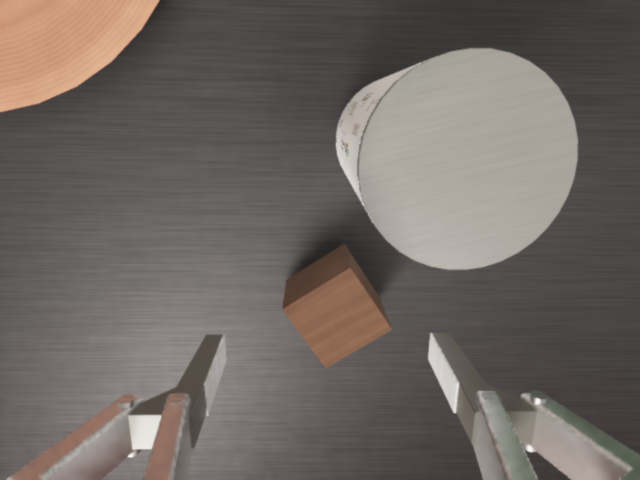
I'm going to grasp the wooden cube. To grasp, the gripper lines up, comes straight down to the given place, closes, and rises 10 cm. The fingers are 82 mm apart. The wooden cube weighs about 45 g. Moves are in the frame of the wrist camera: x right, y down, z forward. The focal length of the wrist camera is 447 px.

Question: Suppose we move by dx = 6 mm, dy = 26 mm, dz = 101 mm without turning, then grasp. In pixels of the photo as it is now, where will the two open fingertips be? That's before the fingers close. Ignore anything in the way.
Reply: [269, 350] and [399, 349]

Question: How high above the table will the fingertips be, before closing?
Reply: 6 mm

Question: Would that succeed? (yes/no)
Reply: no
